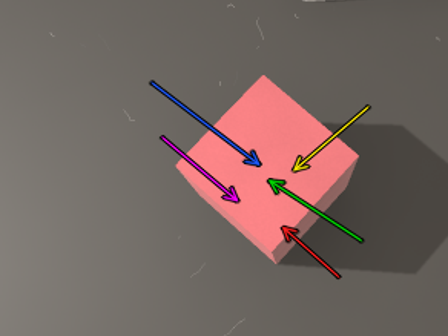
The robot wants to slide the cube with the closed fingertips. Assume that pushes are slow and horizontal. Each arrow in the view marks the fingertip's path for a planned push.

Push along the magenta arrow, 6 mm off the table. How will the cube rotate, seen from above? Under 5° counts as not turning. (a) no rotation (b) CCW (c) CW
b
